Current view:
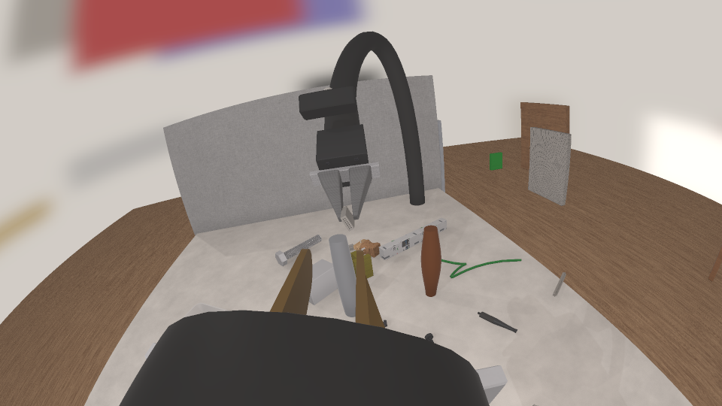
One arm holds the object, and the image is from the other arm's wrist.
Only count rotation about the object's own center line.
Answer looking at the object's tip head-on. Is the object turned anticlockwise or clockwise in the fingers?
anticlockwise
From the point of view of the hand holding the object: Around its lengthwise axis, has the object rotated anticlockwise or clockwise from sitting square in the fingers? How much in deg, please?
clockwise, 23°
